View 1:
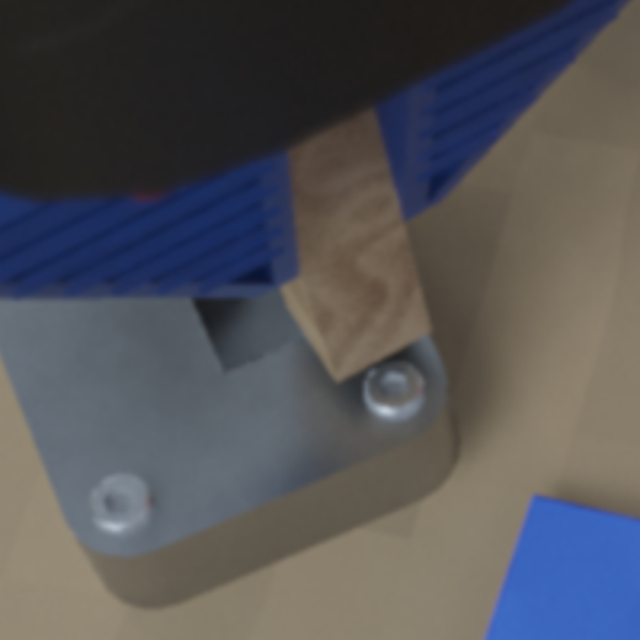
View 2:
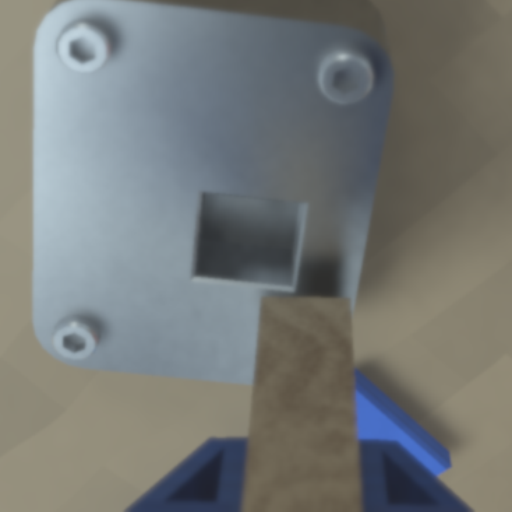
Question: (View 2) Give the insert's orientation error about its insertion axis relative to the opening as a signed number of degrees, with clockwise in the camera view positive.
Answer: -6°
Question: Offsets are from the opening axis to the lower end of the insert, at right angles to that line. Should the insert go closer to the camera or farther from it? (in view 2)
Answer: Closer
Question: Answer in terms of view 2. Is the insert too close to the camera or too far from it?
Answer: Too far
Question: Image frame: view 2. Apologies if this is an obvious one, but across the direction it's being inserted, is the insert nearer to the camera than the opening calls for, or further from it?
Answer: further
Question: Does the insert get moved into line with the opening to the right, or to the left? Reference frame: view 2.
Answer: left
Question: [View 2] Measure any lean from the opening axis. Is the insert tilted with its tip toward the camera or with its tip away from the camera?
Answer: It's tilted 2° with its tip away from the camera.
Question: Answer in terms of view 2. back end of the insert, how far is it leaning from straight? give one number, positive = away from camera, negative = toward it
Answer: -2°
